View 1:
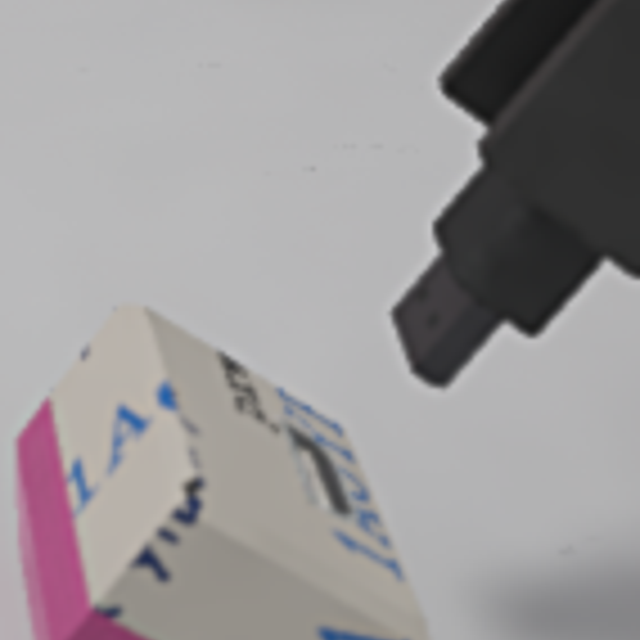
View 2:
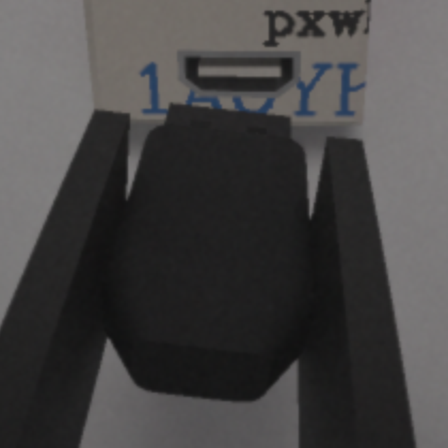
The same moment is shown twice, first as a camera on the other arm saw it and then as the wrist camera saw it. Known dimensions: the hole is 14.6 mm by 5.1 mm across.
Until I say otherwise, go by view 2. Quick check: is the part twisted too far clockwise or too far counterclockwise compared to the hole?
clockwise
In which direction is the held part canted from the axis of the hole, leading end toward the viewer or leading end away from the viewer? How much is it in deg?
0 degrees
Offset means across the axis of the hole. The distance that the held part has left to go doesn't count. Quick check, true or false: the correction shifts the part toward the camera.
False
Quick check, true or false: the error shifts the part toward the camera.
True
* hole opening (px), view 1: (321, 473)
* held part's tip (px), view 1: (417, 355)
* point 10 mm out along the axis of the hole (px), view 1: (388, 395)
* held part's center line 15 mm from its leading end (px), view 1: (523, 233)
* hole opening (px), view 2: (239, 74)
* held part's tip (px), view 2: (228, 125)
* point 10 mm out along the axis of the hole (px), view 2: (235, 110)
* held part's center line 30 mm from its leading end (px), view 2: (207, 305)
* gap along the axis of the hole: 14.8 mm
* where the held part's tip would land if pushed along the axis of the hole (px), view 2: (234, 69)
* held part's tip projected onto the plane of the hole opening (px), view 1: (316, 473)
